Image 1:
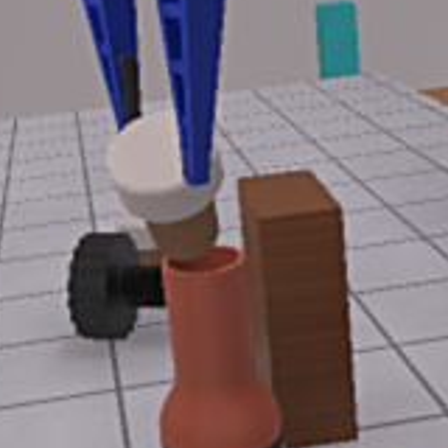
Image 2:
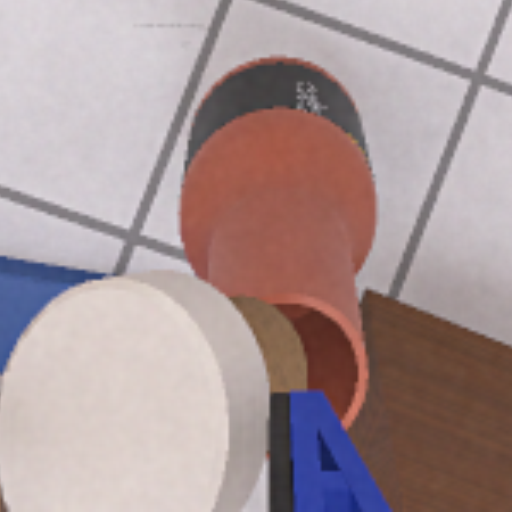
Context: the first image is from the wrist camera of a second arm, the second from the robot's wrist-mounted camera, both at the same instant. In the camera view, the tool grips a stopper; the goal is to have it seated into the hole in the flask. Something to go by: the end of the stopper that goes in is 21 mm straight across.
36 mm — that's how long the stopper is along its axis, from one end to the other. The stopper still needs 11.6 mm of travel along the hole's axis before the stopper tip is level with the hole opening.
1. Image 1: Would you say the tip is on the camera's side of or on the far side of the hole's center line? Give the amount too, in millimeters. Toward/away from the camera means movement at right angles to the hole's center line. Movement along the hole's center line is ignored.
Camera's side, 8.7 mm
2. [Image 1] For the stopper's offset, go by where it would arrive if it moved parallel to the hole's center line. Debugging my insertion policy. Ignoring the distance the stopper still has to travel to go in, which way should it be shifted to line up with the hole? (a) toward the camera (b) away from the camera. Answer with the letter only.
b
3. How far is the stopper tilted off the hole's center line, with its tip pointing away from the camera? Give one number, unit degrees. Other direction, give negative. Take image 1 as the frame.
32
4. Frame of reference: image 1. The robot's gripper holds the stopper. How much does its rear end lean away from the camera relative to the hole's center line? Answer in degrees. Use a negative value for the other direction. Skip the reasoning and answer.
-32
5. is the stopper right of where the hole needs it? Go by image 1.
no
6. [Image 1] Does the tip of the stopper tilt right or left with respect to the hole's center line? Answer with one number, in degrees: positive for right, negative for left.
7
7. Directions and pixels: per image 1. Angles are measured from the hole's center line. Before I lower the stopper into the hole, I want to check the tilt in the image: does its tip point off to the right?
Yes
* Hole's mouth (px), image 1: (203, 258)
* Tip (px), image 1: (186, 232)
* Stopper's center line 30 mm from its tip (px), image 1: (164, 163)
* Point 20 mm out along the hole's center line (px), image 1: (196, 194)
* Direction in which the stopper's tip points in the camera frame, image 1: [0.20, 0.69, 0.70]
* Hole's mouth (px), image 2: (283, 377)
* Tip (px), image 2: (242, 375)
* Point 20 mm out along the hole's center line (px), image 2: (286, 469)
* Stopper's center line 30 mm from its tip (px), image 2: (129, 418)
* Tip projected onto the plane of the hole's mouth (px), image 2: (243, 327)
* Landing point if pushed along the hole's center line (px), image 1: (190, 271)
